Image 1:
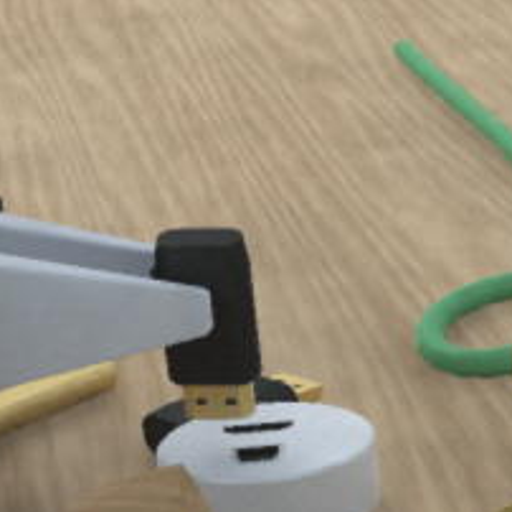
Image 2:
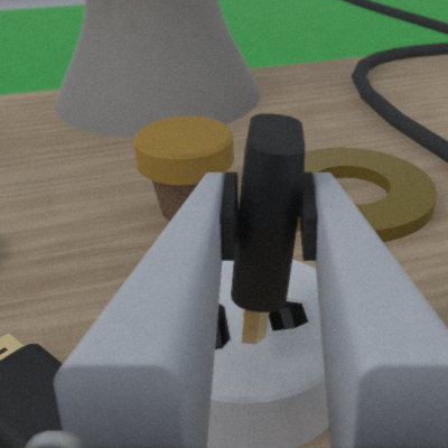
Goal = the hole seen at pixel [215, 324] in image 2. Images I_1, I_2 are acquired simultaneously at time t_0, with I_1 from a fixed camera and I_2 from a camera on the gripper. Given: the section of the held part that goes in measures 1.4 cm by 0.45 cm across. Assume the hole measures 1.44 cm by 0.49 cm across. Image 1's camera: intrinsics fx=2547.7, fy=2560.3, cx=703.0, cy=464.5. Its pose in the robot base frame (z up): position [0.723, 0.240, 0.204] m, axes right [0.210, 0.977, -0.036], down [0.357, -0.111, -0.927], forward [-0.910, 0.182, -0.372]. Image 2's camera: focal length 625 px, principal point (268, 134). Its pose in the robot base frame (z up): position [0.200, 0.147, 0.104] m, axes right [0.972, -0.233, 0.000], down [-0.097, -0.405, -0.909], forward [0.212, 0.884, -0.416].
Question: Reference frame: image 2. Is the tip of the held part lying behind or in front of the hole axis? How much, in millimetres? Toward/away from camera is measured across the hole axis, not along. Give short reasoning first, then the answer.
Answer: Image 2: bottom at (254, 319), hole at (215, 324)
Image 1: bottom at (220, 415), hole at (258, 428)
Let g be the gap along the axis, d the offset away from image 2's camera, and s the offset to the right in image 2
s ≈ 7.7 mm
In image 2 it looks 0.3 mm out along the axis: 0.75 g + 0.66 d - 0.03 s = 0.3
In image 1 it looks -7.3 mm across the axis (right is positive): 0.99 d - 0.15 s = -7.3
Solving: g = 6.2 mm, d = -6.2 mm
Answer: In front, 6.2 mm
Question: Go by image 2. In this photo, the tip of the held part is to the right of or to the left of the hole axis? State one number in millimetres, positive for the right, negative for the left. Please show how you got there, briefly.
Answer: Bottom at (254, 319), hole at (215, 324)
Gap along the axis ≈ 6.1 mm
Pushed straight in, it lands at (254, 343)
Its miss has a component of 38.5 px to the right
Scale that way ≈ 4.97 px/mm
Offset = 38.5 / 4.97 = 7.7 mm
Answer: +7.7
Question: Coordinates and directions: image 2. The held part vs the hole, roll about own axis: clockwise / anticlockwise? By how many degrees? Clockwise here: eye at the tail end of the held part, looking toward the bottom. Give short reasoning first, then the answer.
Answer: Across its bottom, its midline runs from (242, 318) to (265, 320)
Matched to the hole, that would run from (242, 320) to (265, 319)
So it's rolled about 11° clockwise
Answer: Clockwise, 11°
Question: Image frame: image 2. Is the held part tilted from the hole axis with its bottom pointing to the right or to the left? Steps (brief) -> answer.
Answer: Bottom at (254, 319)
30 mm back along its center line: (270, 183)
If it were straight, that would be at (252, 183)
The difference has a component of 18.3 px to the right
At about 5.74 px/mm, that's 18.3 / 5.74 = 3.2 mm
Its tail end leans asin(3.2 / 30) = 6° that way, so its bottom points to the left
Answer: Left
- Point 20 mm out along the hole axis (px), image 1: (248, 337)
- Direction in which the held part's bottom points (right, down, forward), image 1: [0.02, 0.88, 0.47]
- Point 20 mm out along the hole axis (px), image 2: (211, 242)
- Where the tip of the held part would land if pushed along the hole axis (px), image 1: (223, 443)
